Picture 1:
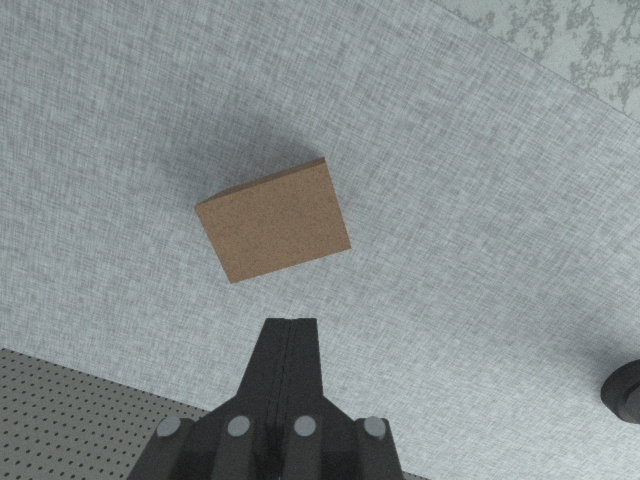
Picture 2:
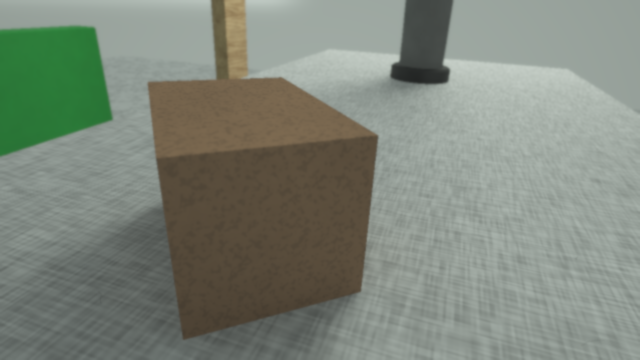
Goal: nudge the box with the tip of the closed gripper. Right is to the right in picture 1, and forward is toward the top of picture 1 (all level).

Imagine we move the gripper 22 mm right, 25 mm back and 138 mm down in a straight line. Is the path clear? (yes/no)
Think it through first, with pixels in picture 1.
Path of the gripper's tip: (292, 341) to (332, 256)
Height above the table: 188 mm to 50 mm
After 125 mm, a finger hits the box at (329, 254).
Answer: no
